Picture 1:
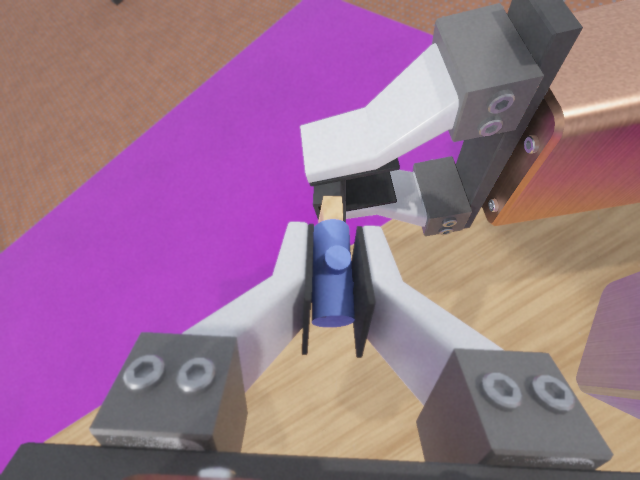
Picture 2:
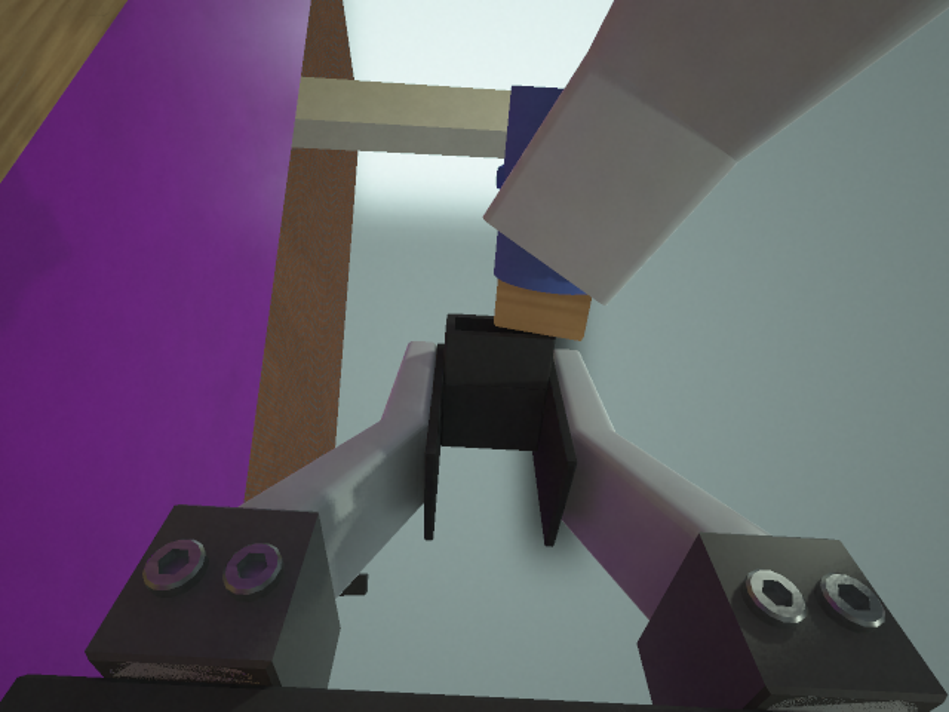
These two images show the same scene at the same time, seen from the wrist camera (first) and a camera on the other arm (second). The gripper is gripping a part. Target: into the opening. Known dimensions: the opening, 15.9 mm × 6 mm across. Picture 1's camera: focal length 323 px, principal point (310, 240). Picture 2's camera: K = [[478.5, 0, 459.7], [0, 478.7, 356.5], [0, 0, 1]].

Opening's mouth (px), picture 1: (330, 217)
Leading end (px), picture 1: (329, 208)
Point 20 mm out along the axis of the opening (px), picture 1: (328, 271)
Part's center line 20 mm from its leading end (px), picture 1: (331, 265)
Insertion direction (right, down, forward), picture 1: [0.05, -0.91, 0.41]
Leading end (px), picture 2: (539, 327)
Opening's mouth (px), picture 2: (499, 325)
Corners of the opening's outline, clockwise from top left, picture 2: (455, 316), (541, 321), (545, 335), (454, 330)
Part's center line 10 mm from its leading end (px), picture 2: (547, 273)
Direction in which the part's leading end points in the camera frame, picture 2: [-0.06, 0.86, 0.50]
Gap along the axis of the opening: 0.5 mm
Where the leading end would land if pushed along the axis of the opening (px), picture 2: (539, 329)
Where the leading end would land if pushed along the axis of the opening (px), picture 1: (329, 207)
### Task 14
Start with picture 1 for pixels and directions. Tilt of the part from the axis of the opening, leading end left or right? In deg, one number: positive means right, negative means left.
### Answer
-3
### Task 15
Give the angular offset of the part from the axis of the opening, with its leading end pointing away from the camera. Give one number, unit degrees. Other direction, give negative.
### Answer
1
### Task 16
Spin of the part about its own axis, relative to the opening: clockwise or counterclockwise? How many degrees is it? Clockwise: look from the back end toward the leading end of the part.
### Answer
Clockwise, 15°
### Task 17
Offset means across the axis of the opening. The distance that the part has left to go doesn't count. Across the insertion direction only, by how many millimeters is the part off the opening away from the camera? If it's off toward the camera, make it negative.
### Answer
-7.1 mm
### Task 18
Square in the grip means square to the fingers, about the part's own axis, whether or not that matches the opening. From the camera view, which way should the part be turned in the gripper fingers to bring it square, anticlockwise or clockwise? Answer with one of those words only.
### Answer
anticlockwise
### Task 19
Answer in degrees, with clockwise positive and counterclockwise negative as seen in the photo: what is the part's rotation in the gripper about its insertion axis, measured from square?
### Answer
+3°
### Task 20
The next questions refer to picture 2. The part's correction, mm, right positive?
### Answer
-7.1 mm
